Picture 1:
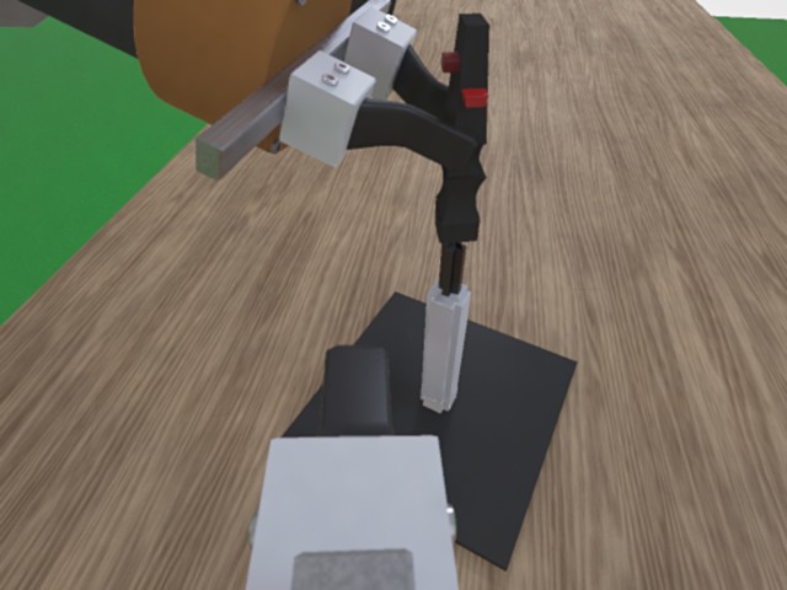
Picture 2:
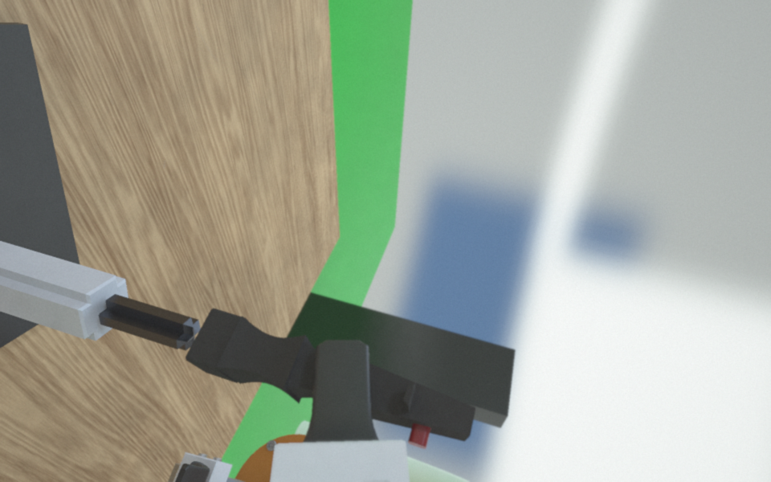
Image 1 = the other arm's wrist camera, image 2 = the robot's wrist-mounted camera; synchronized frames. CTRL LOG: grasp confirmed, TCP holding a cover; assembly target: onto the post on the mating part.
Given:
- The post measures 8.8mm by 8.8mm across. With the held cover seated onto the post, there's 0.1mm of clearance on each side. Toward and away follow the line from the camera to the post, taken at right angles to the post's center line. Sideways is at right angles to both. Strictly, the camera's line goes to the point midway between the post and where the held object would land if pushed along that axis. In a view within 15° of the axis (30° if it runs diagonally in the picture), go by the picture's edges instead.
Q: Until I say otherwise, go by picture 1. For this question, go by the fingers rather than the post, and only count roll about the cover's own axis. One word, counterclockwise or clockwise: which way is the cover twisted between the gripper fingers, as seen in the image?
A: counterclockwise
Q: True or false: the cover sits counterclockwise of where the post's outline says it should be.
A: True.
